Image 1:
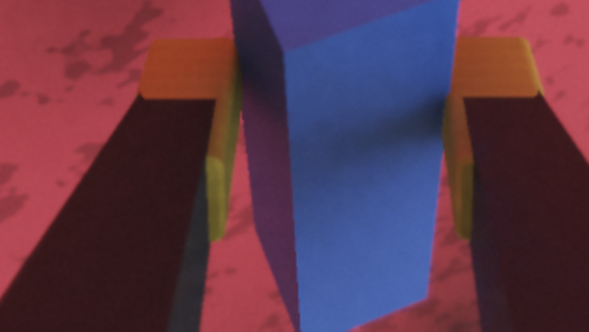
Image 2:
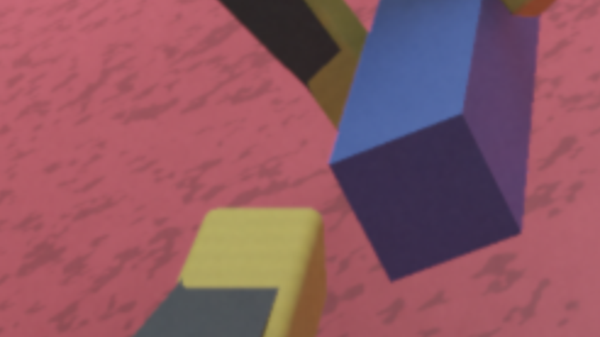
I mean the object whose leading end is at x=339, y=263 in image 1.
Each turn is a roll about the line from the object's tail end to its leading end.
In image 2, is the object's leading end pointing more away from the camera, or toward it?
toward
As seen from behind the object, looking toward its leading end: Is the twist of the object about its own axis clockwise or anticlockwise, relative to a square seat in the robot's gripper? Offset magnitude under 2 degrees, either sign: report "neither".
anticlockwise
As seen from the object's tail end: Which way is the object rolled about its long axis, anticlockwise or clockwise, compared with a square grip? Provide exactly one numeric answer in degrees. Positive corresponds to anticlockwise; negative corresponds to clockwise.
22
